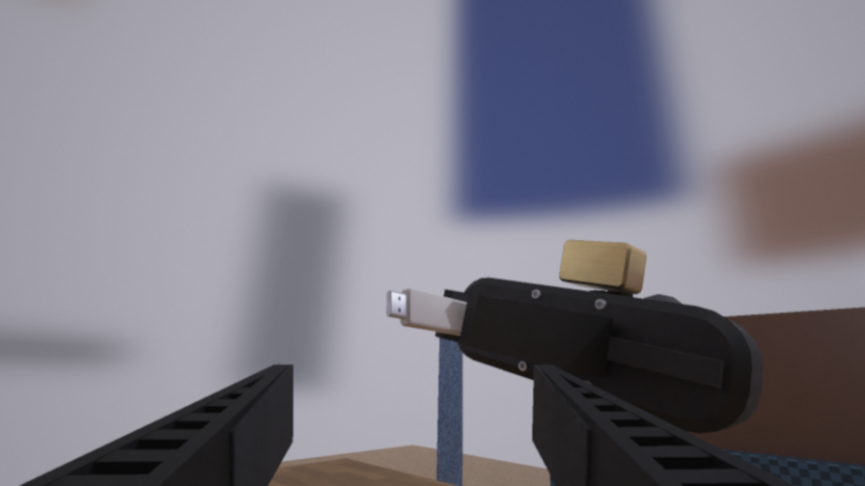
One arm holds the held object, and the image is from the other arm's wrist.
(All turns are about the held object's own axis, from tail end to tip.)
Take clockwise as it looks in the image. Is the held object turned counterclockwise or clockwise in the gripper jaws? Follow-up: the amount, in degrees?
counterclockwise, 19 degrees
